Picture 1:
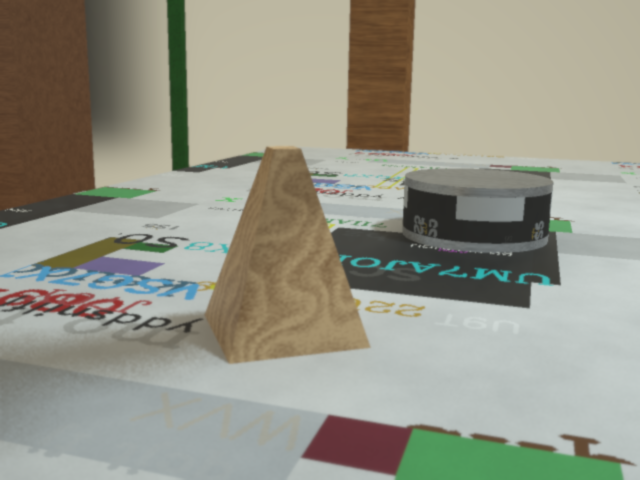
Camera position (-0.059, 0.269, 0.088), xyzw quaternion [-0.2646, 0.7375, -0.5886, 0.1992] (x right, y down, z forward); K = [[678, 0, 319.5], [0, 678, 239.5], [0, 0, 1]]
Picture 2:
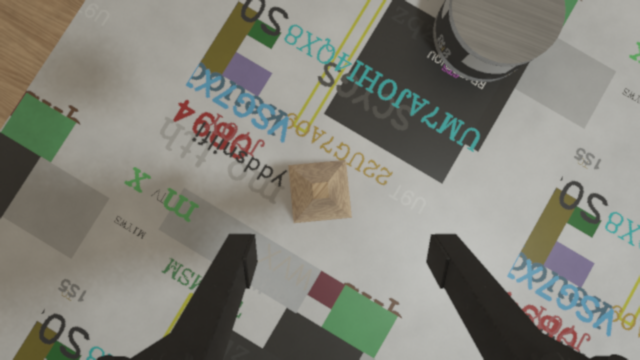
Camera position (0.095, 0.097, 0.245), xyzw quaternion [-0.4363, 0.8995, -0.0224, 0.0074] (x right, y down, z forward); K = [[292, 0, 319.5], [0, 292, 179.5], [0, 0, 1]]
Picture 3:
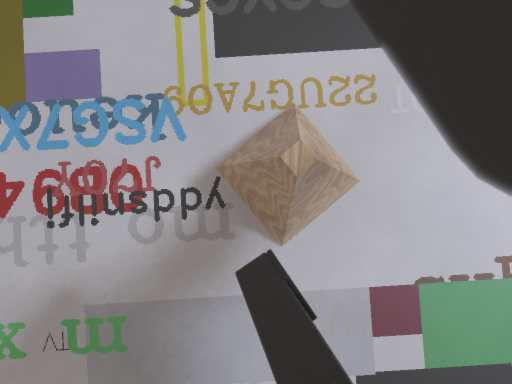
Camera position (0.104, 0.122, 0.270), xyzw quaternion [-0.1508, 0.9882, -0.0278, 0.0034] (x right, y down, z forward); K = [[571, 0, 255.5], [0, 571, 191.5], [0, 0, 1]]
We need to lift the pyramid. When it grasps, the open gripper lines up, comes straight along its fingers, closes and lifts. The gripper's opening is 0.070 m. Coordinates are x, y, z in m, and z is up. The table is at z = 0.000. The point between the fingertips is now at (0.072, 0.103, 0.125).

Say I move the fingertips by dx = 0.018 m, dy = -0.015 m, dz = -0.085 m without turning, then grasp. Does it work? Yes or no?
Yes

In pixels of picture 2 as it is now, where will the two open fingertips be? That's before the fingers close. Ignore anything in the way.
(283, 192) and (383, 192)
